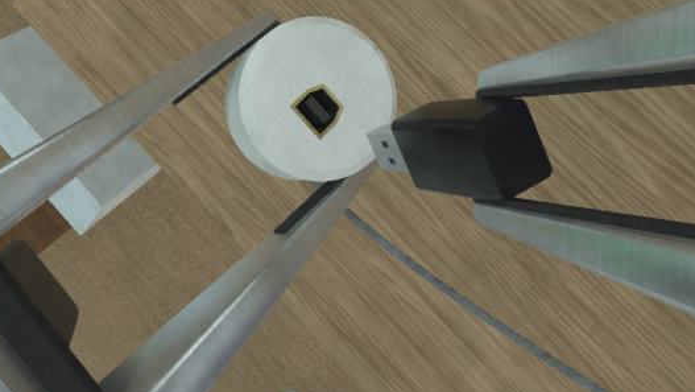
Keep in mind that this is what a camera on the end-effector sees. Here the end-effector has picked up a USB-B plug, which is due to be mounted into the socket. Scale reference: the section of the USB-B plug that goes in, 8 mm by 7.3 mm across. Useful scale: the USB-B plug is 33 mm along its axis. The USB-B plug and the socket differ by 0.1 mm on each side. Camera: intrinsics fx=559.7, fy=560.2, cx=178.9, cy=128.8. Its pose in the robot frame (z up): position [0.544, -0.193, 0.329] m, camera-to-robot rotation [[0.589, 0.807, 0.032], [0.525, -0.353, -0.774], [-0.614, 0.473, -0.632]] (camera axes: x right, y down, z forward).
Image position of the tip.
(387, 144)
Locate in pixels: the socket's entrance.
(319, 109)
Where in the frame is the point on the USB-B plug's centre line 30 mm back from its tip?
(498, 148)
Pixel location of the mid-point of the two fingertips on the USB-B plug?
(485, 146)
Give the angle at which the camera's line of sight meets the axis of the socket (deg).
23 degrees
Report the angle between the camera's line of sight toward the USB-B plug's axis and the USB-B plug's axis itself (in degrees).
32 degrees
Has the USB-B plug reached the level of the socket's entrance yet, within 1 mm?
no
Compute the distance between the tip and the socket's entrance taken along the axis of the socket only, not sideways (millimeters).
10 mm
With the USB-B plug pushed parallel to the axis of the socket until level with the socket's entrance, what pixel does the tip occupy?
(365, 145)
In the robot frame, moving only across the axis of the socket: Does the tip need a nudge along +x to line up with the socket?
no
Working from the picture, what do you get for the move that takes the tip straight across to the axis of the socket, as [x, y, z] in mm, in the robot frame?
[-12.6, -1.8, 3.1]
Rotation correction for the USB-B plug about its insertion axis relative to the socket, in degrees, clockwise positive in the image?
-18
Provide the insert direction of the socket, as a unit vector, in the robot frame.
[0.00, -0.86, -0.50]
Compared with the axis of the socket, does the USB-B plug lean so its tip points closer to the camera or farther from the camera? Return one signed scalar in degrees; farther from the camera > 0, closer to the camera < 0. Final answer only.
-2
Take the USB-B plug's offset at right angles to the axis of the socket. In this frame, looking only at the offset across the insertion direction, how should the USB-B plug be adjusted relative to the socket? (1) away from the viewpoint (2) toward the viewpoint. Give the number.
2
